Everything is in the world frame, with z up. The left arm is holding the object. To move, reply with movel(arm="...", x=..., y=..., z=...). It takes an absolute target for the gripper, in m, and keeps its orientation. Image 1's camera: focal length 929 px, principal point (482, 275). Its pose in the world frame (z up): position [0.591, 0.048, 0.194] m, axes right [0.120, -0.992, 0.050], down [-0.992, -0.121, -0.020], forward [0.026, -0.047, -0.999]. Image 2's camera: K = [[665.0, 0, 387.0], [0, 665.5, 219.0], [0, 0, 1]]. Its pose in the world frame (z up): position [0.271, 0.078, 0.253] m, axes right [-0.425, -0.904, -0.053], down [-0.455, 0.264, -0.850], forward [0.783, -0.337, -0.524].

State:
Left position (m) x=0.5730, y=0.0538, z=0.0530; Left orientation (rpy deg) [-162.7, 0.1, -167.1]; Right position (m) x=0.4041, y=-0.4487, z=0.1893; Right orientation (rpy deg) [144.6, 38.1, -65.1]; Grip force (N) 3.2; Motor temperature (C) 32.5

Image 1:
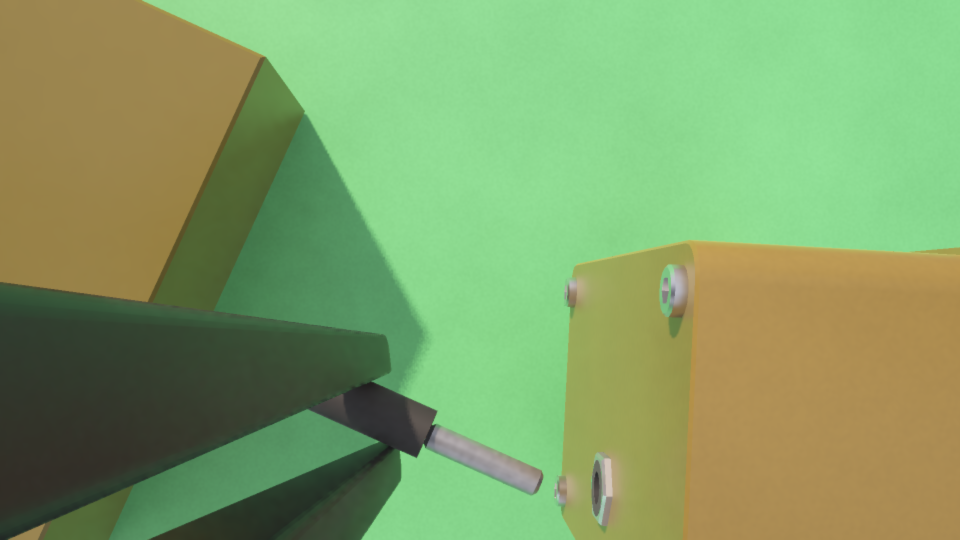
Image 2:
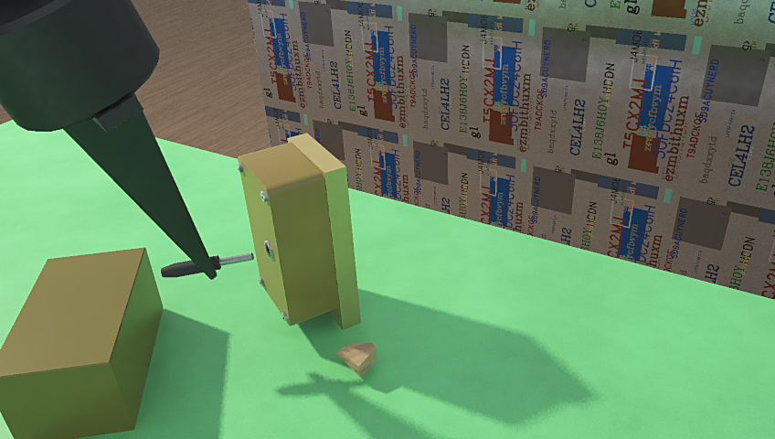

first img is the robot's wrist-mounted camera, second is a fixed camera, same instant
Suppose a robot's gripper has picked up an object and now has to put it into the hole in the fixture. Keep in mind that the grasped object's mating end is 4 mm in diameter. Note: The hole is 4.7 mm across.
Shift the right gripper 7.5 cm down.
movel(arm="right", x=0.4041, y=-0.4487, z=0.1143)
